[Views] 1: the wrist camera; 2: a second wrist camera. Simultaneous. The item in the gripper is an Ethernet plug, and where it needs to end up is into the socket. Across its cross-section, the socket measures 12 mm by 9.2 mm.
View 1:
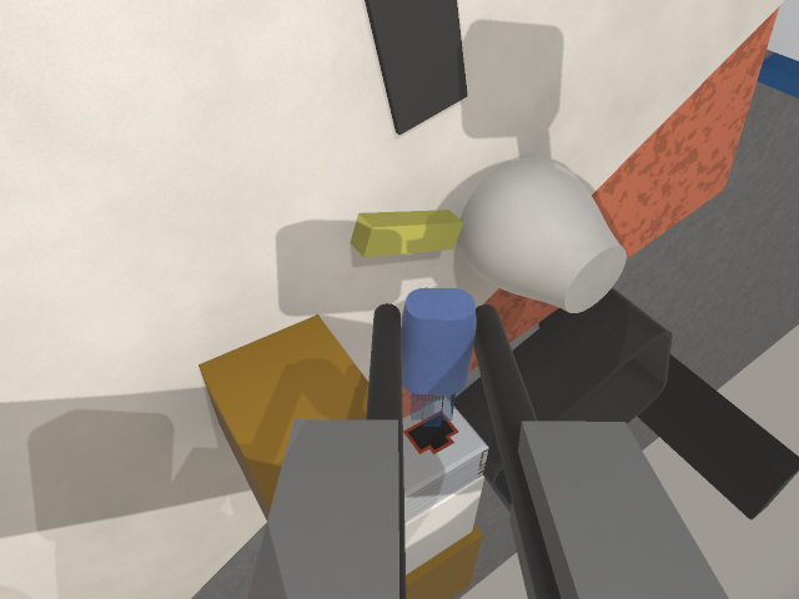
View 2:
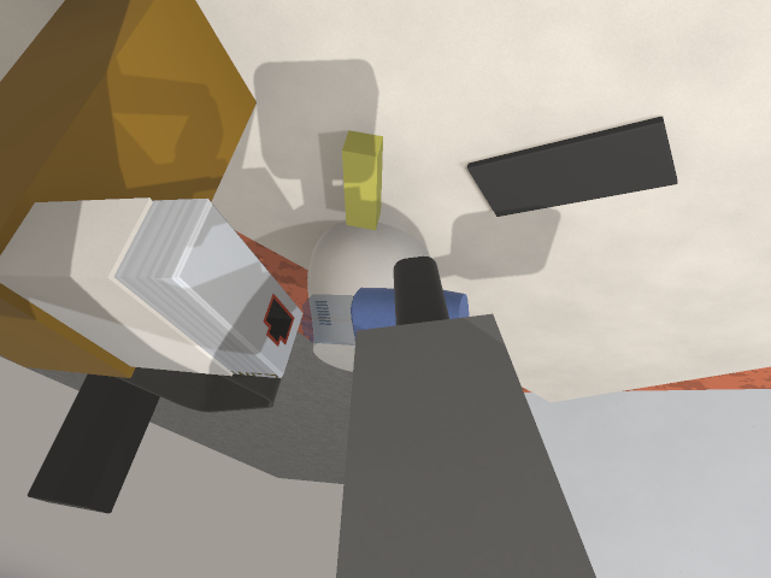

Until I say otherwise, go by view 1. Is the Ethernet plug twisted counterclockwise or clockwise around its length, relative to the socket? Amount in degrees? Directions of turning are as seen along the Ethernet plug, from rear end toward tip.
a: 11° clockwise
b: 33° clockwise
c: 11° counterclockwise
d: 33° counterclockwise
b
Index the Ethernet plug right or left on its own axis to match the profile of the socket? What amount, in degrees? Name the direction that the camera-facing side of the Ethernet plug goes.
33° right
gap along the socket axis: 10 mm
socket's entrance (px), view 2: (279, 319)
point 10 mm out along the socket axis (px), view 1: (432, 412)
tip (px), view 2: (310, 318)
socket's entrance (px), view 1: (430, 431)
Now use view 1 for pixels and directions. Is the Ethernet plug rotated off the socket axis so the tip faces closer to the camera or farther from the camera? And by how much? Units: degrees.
0°
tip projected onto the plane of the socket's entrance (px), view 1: (429, 429)
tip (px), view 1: (430, 410)
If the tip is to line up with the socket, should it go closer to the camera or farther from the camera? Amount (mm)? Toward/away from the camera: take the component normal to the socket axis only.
1 mm closer
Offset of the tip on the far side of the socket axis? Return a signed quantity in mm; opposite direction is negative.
1
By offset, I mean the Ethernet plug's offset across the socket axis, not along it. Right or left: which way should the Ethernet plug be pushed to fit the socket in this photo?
It should be pushed to the right.
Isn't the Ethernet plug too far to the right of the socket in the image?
No
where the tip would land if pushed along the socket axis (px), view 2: (280, 316)
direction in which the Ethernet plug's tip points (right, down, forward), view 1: [-0.01, 0.71, 0.70]
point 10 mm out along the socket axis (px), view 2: (311, 321)
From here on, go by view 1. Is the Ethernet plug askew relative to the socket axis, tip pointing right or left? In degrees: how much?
0°
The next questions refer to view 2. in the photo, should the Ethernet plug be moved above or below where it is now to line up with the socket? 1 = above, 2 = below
2
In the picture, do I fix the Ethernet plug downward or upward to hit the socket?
Fix it downward in the picture.
